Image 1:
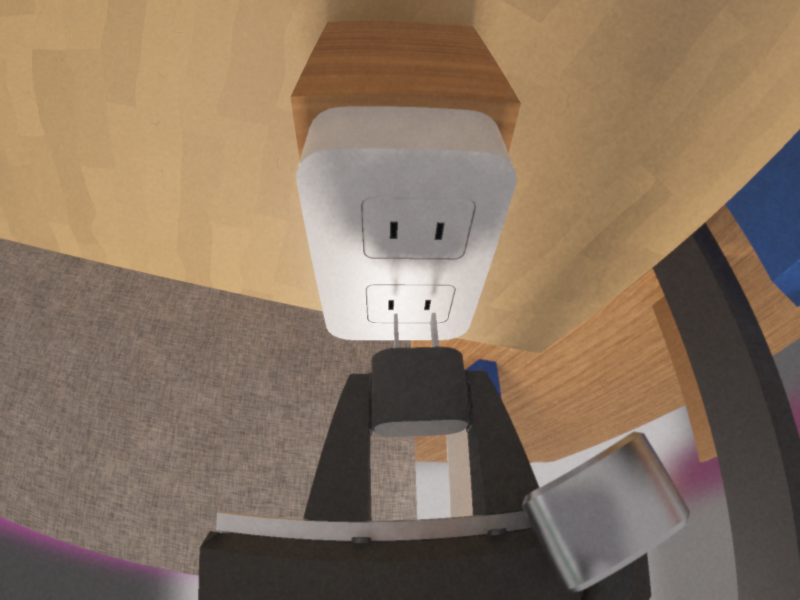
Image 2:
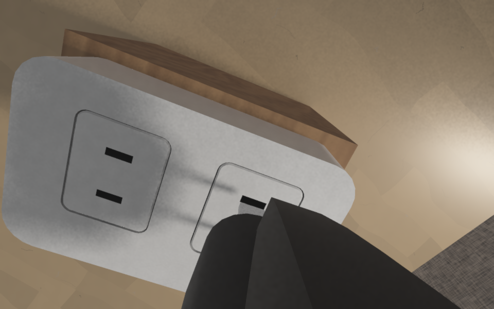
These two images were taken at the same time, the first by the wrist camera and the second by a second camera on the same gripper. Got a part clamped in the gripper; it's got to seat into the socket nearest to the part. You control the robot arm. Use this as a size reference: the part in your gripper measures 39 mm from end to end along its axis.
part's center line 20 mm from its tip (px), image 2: (240, 293)
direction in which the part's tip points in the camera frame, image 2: [0.00, -0.33, 0.95]
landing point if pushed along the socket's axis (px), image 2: (243, 216)
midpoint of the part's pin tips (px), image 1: (414, 317)
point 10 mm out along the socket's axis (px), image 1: (410, 329)
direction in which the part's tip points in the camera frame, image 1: [-0.03, -0.83, 0.56]
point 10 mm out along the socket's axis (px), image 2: (243, 245)
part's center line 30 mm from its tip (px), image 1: (419, 400)
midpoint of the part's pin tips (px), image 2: (242, 228)

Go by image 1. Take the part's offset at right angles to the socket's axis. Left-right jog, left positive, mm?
1.5 mm

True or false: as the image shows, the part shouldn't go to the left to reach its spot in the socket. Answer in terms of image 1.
False
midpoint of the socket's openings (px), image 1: (409, 305)

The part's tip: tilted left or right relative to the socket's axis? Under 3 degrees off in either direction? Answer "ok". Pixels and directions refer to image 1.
ok
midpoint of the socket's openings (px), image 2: (244, 221)
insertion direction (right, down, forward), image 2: [0.01, -0.34, 0.94]
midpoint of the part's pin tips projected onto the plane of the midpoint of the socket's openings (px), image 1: (413, 303)
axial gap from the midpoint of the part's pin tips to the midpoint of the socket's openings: 5.6 mm

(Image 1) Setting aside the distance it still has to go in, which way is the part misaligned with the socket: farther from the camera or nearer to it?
Nearer

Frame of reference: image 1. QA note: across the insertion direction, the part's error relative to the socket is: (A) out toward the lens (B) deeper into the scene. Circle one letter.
A

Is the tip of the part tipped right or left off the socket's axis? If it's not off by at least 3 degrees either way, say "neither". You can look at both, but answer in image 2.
neither

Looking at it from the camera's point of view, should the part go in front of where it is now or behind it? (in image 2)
behind

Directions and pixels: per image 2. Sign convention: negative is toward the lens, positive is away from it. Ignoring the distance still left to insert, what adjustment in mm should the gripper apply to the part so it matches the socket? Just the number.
1.7
